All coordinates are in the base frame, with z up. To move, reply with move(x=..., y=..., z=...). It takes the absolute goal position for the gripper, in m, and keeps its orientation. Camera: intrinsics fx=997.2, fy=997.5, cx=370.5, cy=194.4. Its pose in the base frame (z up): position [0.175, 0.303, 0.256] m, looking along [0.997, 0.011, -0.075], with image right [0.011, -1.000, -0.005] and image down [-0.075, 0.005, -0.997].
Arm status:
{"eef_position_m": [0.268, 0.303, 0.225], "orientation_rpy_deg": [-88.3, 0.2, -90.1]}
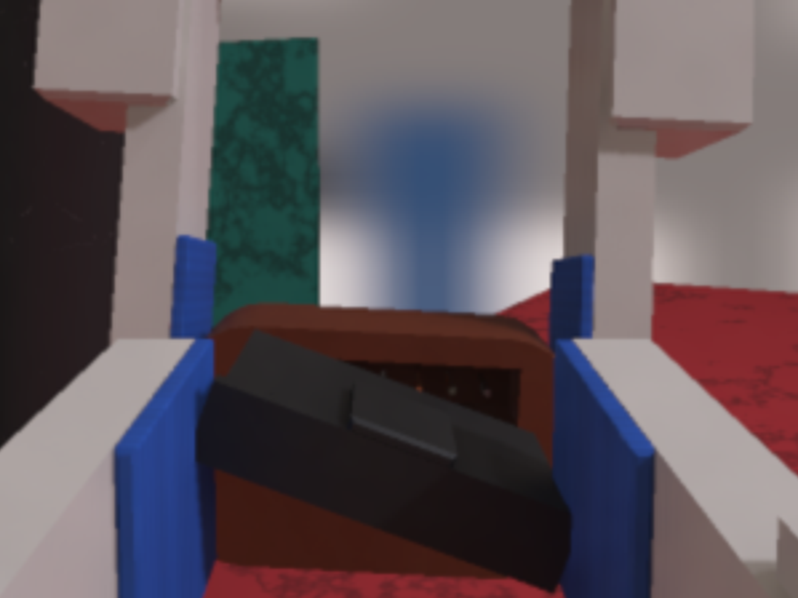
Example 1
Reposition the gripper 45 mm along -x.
move(x=0.223, y=0.303, z=0.225)

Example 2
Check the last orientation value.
[-88.3, 0.2, -90.1]
